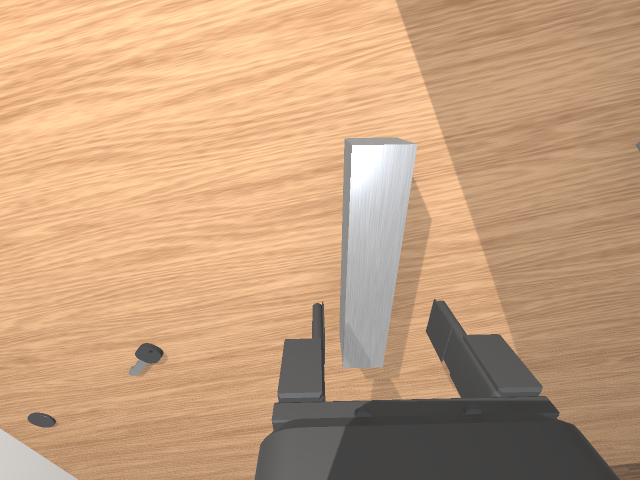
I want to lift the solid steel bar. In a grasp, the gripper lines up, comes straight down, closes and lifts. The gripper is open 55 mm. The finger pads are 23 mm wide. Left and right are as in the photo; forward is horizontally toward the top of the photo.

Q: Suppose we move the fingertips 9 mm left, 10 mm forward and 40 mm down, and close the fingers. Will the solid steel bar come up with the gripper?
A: Yes.

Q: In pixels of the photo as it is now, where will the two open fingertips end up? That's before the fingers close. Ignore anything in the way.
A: (308, 259) and (394, 258)

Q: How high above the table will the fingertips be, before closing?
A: 9 mm
